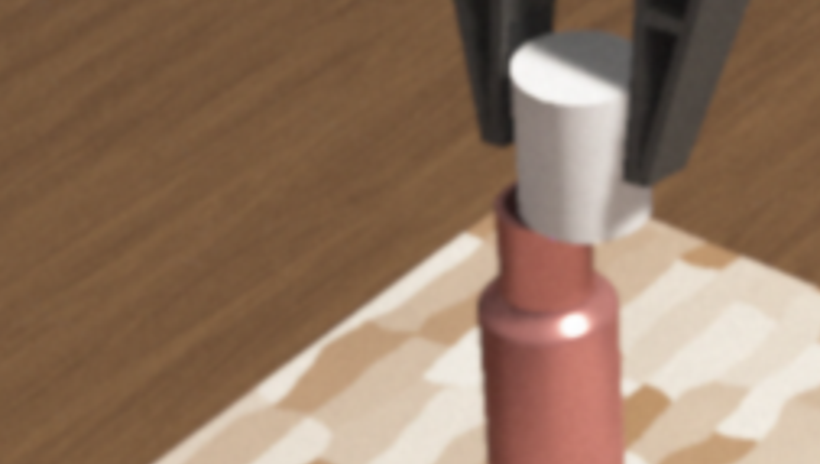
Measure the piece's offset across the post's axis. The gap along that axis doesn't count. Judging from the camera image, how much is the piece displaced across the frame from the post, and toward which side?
7 mm toward the right

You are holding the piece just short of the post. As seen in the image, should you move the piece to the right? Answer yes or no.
No

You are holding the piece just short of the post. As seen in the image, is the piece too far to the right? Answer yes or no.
Yes

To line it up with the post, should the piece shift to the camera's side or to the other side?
the other side

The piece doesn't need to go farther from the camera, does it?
Yes, it does.
